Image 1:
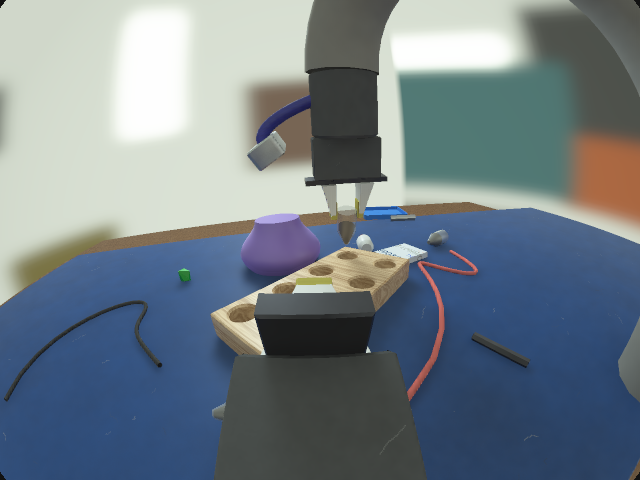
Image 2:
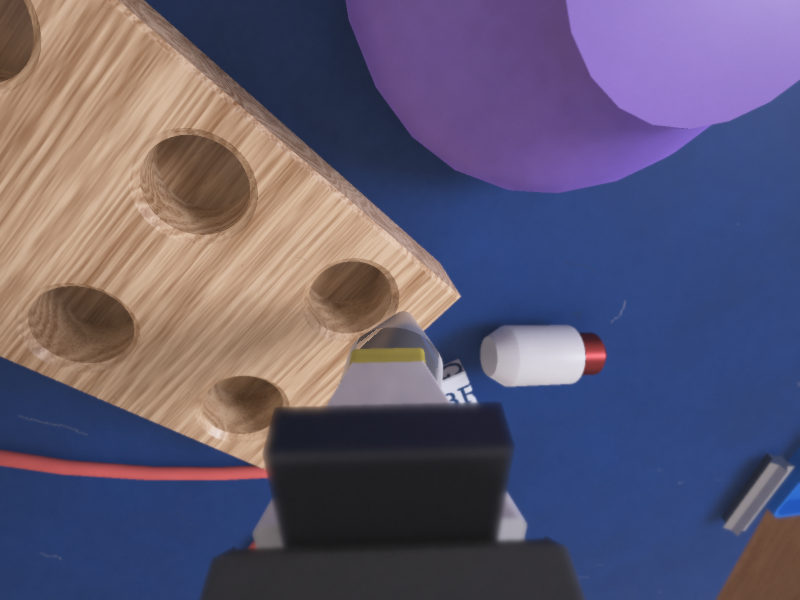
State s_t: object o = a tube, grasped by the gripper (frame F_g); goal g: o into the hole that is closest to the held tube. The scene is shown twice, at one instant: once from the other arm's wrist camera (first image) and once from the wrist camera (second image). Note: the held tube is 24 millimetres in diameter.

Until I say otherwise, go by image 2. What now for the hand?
Tilt the tube's back end 18° right and 5° farther from the camera, pivoting on its tip. Shift the tube 13.0 mm left and 4.1 mm closer to the camera. Then push it straight in.
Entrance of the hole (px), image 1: (347, 255)
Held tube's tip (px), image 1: (346, 243)
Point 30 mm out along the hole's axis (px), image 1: (347, 232)
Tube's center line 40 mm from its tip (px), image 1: (346, 216)
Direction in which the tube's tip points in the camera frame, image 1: [0.04, 0.81, 0.59]
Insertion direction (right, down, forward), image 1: [0.06, 0.95, 0.30]
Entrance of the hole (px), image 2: (351, 302)
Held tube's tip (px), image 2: (403, 320)
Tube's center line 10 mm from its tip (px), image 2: (400, 340)
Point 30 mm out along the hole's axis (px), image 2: (367, 364)
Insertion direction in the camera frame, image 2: [-0.21, -0.51, 0.83]
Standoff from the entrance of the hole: 11.4 mm
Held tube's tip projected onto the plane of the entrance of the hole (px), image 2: (395, 299)
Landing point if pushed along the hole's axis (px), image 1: (346, 251)
